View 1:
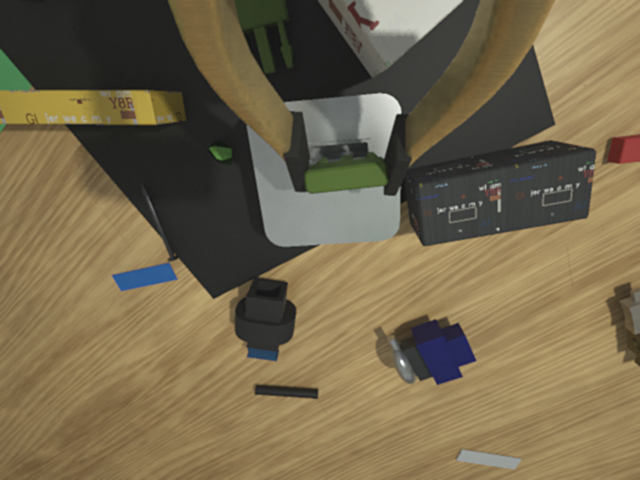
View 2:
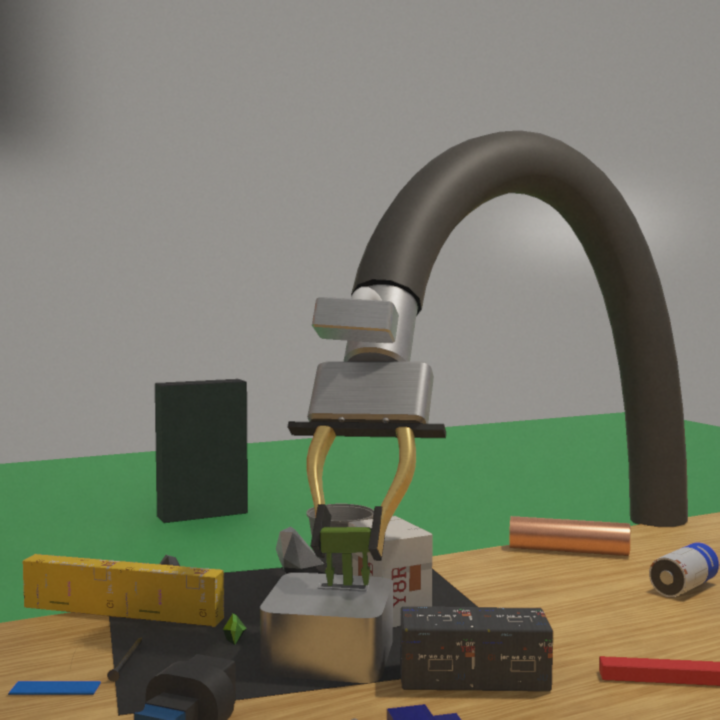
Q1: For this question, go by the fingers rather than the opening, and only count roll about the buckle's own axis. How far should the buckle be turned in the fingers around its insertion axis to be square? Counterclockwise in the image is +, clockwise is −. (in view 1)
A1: -9°

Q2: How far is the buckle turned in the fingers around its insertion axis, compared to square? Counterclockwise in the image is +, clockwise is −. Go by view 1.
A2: 9°

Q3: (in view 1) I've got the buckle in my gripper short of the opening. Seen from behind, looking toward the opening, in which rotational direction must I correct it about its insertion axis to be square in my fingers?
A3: Clockwise

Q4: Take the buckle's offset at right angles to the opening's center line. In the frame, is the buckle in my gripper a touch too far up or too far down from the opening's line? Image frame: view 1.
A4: down

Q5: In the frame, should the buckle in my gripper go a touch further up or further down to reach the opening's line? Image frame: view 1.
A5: up

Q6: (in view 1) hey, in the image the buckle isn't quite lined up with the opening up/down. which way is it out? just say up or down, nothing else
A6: down

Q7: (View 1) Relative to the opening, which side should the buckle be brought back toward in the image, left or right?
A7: Left

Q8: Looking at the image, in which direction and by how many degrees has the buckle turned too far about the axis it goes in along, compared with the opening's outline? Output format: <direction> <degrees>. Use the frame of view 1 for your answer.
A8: counterclockwise 3

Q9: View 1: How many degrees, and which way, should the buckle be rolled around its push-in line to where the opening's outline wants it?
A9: 3° clockwise.

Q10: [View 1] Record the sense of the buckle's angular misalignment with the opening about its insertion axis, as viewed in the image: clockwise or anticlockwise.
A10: anticlockwise

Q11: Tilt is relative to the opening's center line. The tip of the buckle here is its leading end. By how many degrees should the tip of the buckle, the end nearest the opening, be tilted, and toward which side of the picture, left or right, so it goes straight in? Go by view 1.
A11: 3° to the left

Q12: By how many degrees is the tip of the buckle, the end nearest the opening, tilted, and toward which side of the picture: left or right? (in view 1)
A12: 3° to the right
